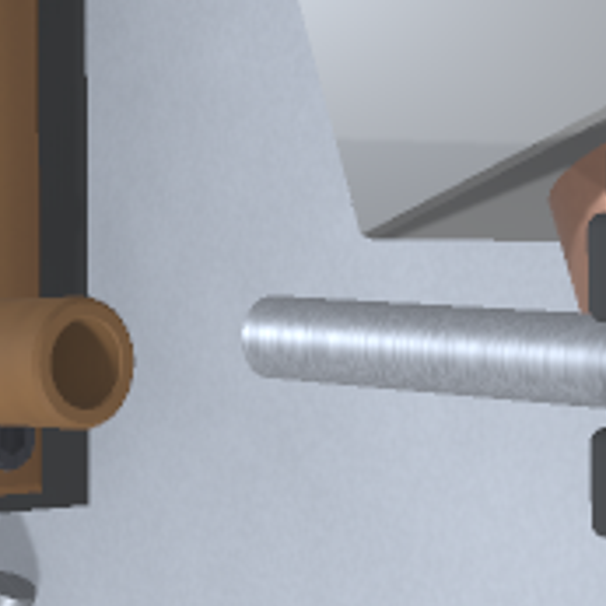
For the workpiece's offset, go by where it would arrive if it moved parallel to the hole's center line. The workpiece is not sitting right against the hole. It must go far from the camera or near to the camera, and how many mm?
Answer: Near to the camera, by 1.8 mm.
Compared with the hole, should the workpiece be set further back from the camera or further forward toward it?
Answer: Further forward
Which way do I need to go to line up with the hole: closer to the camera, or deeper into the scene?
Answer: Closer to the camera.
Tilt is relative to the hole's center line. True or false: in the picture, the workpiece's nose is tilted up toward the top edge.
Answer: True
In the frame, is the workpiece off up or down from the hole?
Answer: up
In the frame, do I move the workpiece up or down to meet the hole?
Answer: down
